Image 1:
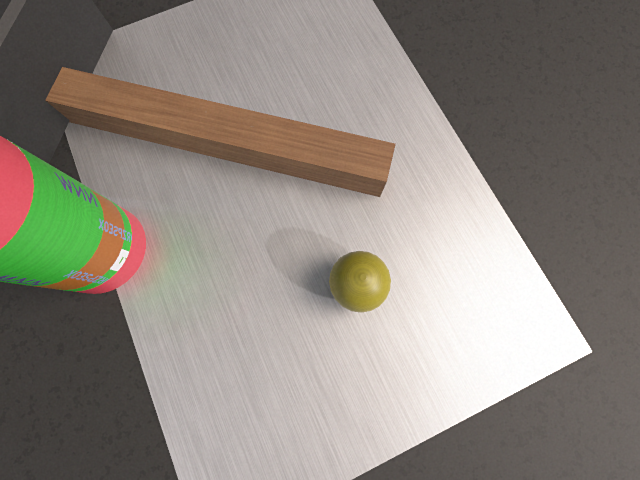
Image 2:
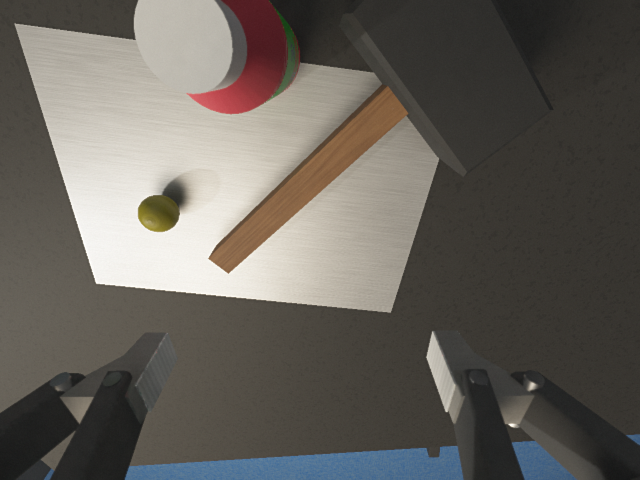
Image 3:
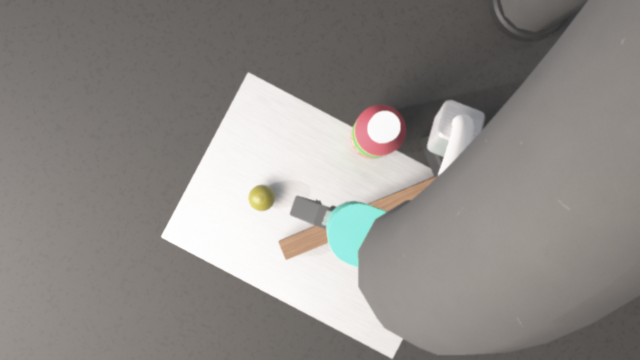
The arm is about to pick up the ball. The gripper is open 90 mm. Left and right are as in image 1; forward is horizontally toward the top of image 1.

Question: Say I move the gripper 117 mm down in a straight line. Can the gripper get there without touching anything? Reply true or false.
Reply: true
